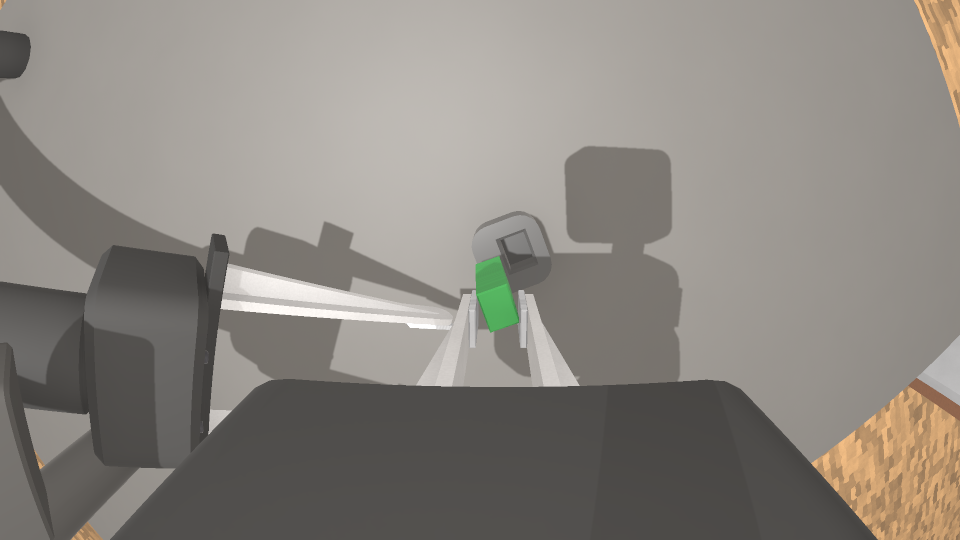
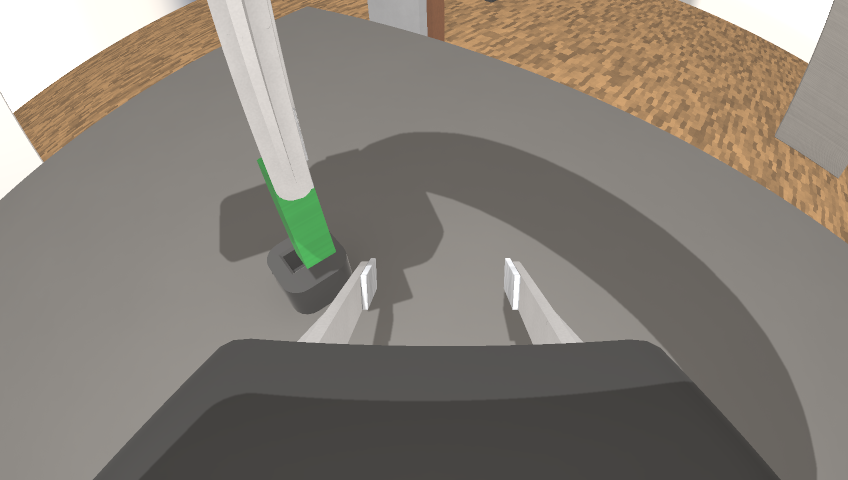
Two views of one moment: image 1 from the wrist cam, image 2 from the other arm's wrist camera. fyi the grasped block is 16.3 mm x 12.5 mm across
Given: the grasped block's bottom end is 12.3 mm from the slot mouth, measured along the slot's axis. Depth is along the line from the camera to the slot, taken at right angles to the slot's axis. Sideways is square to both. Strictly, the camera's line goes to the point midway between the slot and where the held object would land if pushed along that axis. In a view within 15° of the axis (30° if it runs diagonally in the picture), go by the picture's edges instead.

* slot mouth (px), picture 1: (517, 252)
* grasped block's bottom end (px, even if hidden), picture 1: (492, 274)
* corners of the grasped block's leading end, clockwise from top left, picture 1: (477, 264), (498, 257), (508, 284), (487, 292)
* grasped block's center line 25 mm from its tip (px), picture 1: (494, 286)
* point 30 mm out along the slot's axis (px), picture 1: (519, 264)
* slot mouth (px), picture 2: (301, 254)
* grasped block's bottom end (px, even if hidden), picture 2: (316, 253)
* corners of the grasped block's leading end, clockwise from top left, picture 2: (298, 254), (324, 239), (334, 252), (308, 268)
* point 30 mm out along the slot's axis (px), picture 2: (285, 216)
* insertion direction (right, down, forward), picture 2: [0.03, 0.63, 0.78]
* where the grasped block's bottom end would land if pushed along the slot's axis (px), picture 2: (321, 268)
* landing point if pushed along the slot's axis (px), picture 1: (493, 269)
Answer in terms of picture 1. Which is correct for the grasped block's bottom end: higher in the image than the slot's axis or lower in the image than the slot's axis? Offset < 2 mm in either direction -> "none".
lower
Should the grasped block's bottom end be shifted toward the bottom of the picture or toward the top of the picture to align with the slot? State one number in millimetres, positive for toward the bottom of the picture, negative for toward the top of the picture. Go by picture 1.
-9.4
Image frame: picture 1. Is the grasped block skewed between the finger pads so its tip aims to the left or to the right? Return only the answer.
left
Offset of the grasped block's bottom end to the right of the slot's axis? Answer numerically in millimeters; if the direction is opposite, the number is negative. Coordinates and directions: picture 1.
-12.6
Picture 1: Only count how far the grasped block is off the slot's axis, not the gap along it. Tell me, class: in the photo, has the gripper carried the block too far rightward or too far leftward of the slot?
It has carried it too far leftward.
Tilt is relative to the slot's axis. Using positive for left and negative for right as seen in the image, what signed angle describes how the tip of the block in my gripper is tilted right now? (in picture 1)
3°
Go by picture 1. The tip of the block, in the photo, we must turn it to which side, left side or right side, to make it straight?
right
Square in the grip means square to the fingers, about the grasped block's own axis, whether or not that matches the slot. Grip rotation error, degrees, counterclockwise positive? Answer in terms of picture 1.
+19°
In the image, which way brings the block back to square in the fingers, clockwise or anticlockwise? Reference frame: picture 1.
clockwise
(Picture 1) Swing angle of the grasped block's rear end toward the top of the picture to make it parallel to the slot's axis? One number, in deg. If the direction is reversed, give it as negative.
-1
